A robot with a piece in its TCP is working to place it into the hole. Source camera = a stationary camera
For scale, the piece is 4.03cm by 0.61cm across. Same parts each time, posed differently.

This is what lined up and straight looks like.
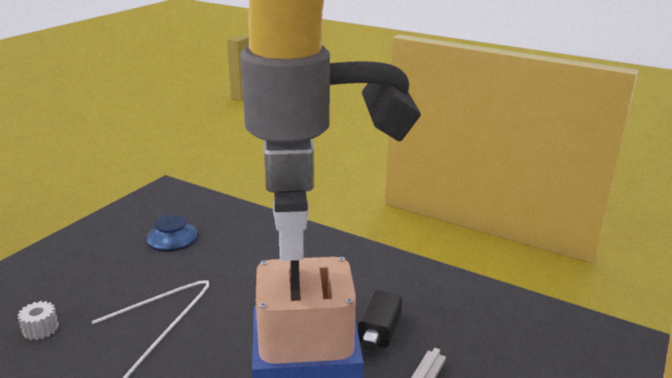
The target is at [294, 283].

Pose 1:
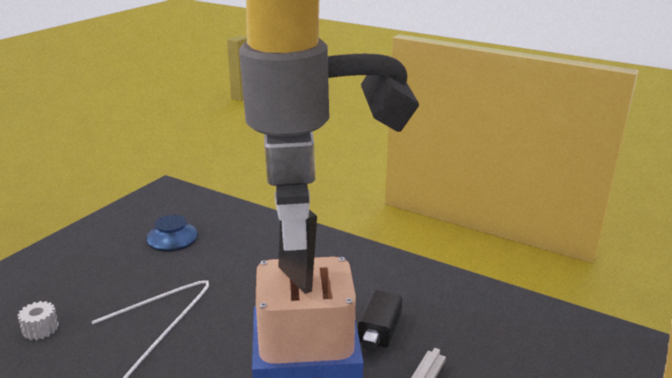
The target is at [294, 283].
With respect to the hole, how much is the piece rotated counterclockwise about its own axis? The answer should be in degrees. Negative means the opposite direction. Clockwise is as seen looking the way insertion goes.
+28
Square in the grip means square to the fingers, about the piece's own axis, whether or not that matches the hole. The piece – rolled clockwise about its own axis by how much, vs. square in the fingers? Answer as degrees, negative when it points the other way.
-28
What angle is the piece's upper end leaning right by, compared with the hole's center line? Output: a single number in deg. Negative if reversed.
+4
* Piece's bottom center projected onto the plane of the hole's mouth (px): [294, 282]

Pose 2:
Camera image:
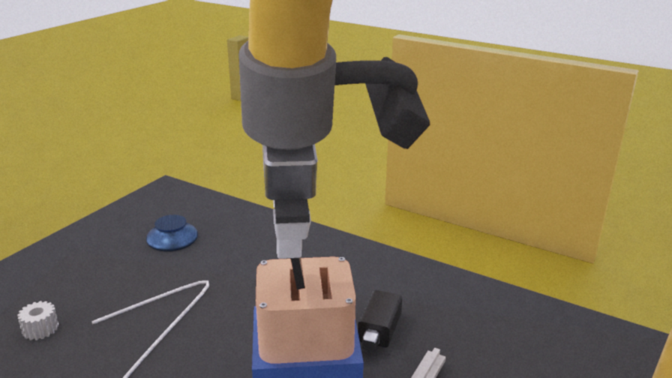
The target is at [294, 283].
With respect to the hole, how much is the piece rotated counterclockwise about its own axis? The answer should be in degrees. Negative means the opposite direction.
+2
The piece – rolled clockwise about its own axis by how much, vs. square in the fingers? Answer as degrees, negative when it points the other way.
-2
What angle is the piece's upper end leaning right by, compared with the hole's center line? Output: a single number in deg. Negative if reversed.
-8
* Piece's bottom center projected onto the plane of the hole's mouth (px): [299, 285]

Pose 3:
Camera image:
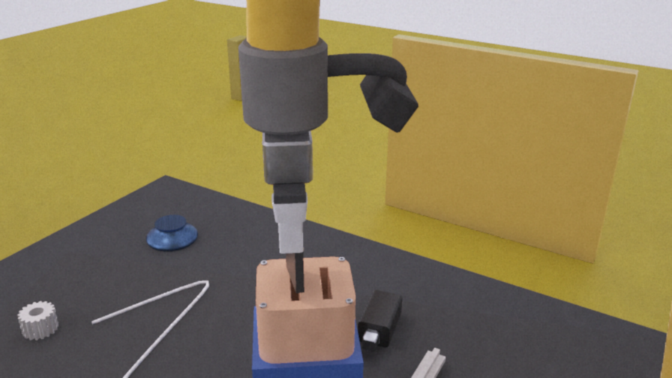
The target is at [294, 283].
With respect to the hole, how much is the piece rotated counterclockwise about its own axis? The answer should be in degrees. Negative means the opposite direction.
+9
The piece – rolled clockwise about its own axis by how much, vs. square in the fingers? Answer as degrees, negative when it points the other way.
-9
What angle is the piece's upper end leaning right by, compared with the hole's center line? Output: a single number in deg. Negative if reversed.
0
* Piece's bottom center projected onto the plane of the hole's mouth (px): [295, 283]

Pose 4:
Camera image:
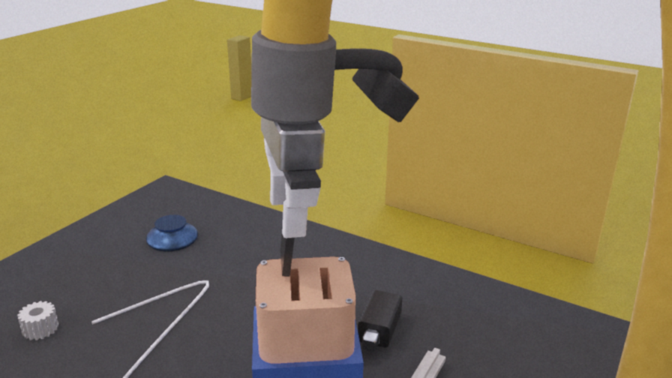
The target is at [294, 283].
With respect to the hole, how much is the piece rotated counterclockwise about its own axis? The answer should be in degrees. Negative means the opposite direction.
+1
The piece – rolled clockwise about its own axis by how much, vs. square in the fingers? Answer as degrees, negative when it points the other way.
+9
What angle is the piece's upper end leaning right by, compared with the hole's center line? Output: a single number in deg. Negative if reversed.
+7
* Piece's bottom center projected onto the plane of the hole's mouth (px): [284, 265]

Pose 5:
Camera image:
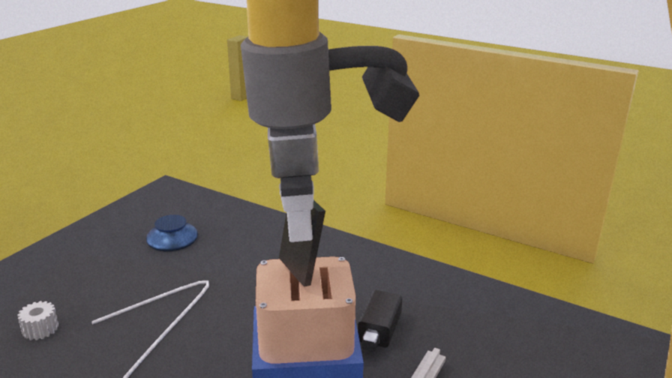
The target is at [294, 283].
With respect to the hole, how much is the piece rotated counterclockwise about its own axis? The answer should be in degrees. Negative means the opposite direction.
+27
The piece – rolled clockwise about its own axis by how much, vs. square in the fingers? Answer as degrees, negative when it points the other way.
-27
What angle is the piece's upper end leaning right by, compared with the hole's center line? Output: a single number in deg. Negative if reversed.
+10
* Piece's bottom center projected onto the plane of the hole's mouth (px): [294, 276]
